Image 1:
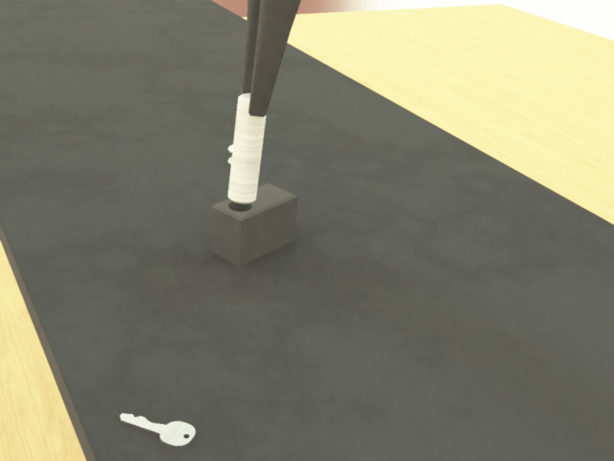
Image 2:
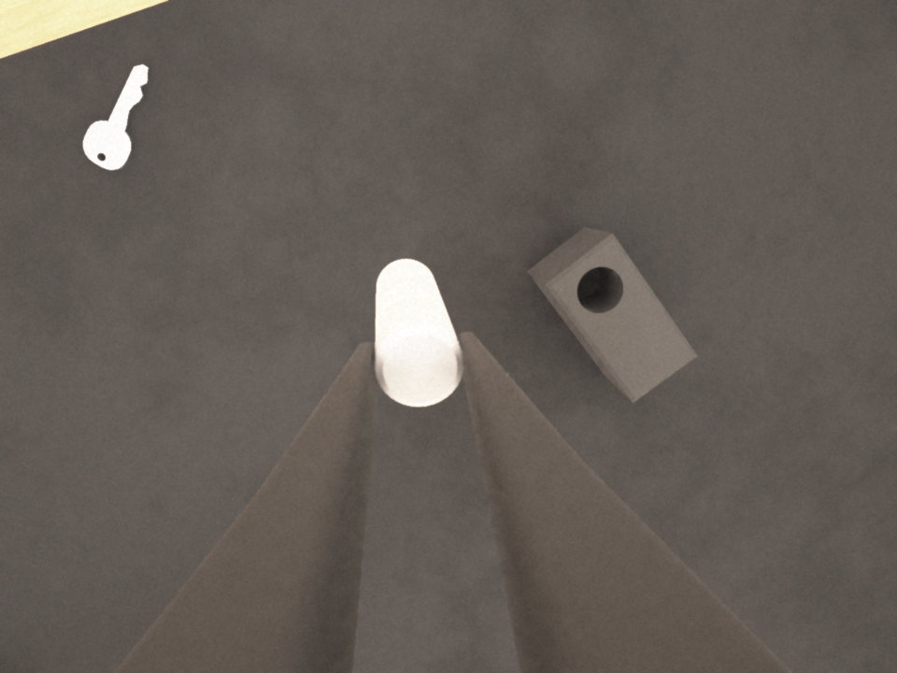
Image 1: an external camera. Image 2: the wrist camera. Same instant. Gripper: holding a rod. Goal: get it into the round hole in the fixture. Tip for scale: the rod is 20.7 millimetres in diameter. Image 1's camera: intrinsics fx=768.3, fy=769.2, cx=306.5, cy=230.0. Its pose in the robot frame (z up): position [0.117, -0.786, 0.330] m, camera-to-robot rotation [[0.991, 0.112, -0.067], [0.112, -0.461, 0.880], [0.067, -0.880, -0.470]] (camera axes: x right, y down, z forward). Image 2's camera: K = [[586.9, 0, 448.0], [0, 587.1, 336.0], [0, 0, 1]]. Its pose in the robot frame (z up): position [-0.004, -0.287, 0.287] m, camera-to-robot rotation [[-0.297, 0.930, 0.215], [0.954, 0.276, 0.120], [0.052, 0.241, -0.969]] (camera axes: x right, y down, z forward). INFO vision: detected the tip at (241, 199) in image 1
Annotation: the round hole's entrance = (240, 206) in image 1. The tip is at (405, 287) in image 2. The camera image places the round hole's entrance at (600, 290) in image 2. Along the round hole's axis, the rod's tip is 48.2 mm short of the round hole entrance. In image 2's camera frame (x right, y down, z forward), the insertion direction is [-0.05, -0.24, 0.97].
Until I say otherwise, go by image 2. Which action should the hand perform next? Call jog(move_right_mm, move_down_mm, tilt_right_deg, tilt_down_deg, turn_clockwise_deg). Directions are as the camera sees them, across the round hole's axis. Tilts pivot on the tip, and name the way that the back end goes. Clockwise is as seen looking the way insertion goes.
jog(85.1, 9.9, -3, -5, 0)
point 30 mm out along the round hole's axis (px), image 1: (241, 174)
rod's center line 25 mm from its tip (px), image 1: (245, 167)
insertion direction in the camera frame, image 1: [-0.07, 0.88, 0.47]
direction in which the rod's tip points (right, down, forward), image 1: [-0.14, 0.91, 0.40]
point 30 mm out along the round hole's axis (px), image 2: (623, 302)
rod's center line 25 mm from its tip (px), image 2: (409, 306)
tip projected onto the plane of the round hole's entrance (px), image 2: (408, 269)
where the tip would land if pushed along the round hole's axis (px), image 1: (239, 255)
